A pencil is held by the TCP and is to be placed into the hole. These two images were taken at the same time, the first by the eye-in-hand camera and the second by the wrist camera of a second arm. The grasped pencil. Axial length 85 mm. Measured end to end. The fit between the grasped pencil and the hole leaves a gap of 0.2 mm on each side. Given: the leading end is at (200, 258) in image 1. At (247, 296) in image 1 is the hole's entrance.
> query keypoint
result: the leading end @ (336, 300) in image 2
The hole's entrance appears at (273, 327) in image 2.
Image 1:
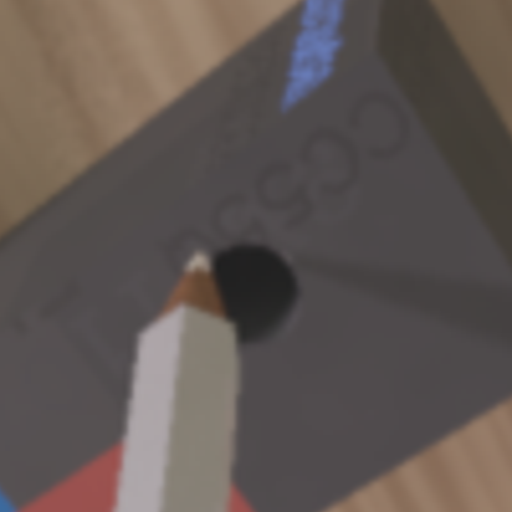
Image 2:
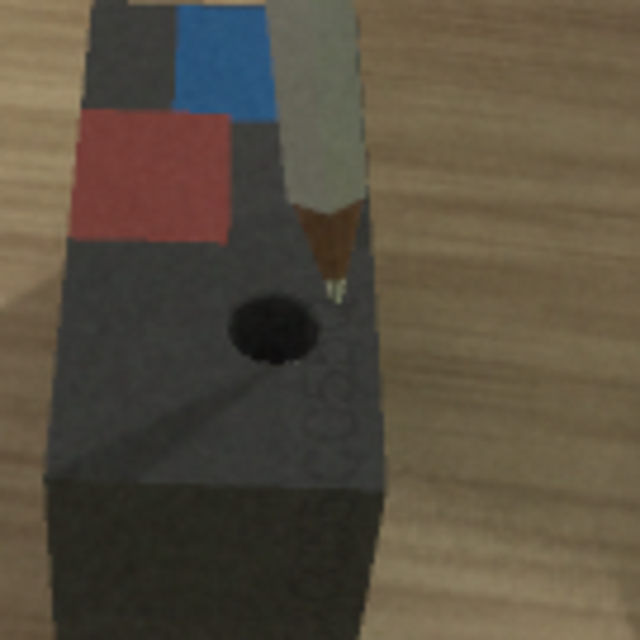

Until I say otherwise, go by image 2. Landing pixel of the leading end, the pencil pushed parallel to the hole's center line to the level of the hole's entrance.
(333, 326)
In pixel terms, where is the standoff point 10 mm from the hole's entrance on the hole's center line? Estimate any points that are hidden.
(278, 263)
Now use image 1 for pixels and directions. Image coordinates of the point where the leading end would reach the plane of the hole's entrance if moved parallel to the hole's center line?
(204, 243)
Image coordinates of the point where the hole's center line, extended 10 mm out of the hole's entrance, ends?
(238, 336)
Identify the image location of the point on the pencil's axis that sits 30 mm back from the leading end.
(180, 438)
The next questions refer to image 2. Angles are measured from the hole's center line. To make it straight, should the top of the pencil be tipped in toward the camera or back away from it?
It should be tipped 2 degrees in toward the camera.
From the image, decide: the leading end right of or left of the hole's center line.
right
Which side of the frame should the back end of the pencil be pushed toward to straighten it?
Right
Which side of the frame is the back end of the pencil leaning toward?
Left
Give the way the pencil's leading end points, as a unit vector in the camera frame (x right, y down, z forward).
[0.12, 0.70, 0.71]
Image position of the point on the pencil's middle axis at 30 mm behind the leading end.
(317, 79)
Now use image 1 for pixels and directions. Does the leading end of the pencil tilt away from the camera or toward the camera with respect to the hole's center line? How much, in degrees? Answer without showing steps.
toward, 7°
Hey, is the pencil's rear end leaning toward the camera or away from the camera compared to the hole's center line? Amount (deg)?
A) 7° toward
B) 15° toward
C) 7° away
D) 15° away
C
